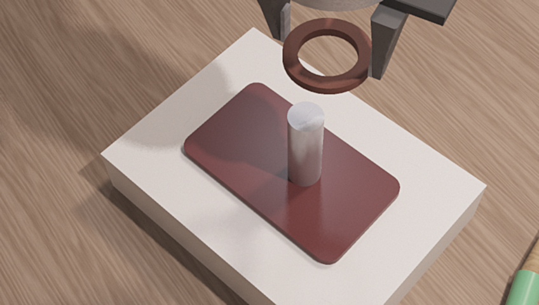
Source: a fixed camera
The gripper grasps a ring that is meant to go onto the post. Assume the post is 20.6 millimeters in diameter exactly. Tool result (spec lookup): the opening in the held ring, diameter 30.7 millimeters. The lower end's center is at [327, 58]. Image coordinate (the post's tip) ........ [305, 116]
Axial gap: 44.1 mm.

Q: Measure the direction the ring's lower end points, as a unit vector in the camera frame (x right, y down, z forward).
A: [0.02, 0.54, 0.84]
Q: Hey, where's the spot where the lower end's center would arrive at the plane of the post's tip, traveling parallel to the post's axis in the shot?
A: [324, 109]
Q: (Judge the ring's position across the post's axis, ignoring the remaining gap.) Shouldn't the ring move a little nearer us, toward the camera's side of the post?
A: Yes
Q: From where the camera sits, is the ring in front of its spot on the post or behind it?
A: behind
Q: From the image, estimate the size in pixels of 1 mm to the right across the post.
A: 1.8
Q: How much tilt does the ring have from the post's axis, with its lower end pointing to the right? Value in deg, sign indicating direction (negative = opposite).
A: 0
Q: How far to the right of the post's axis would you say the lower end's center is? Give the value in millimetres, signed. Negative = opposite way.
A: +10.0
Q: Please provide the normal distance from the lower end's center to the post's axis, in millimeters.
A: 11.2 mm
